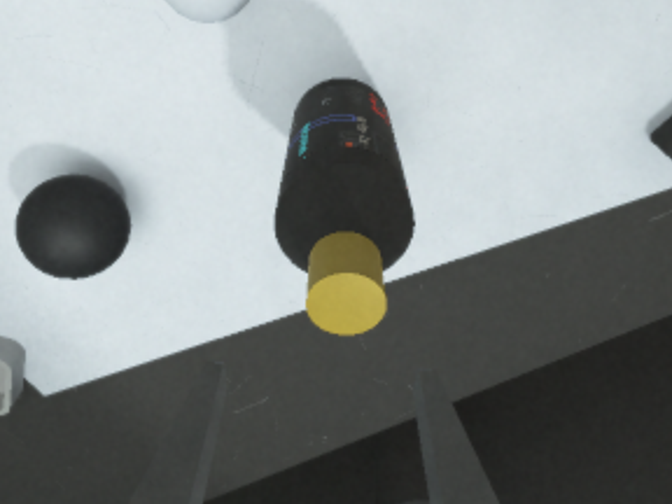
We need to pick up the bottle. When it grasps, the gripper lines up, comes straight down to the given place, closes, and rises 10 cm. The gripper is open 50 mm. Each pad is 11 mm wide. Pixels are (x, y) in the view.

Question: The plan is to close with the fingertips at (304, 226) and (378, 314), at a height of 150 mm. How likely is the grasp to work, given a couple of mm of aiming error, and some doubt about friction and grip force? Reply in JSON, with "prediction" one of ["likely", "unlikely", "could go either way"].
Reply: {"prediction": "likely"}
